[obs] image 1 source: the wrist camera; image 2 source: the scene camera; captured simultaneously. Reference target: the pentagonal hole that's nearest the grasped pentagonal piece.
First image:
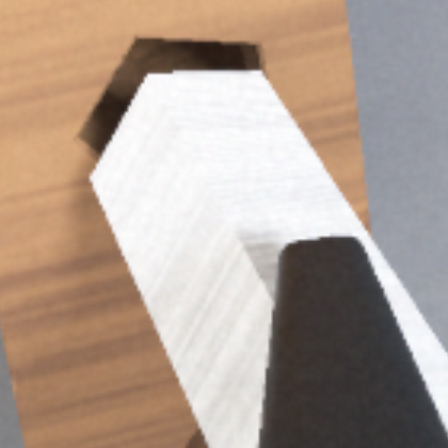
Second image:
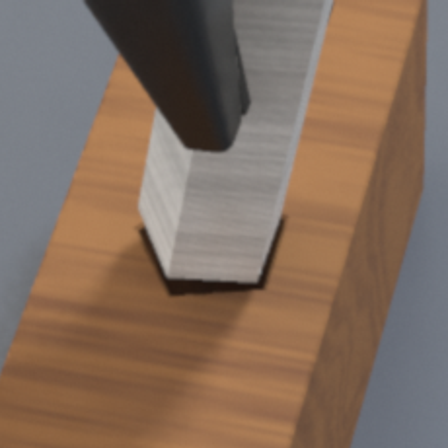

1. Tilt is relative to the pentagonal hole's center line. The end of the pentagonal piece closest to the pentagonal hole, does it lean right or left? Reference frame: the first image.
It leans left.

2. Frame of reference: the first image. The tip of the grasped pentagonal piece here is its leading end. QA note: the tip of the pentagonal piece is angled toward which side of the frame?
Left

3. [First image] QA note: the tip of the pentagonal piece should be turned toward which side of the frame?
Right

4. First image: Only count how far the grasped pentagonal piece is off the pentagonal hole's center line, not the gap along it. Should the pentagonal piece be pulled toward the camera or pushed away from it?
pulled

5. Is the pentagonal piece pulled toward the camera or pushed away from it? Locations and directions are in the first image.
pushed

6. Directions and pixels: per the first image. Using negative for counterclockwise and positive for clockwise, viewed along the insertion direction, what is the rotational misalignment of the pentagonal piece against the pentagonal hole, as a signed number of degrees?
+2°

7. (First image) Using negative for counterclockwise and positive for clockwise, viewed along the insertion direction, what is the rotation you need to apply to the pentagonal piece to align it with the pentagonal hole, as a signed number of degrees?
-2°

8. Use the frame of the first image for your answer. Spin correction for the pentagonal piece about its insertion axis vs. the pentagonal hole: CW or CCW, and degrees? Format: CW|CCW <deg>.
CCW 2
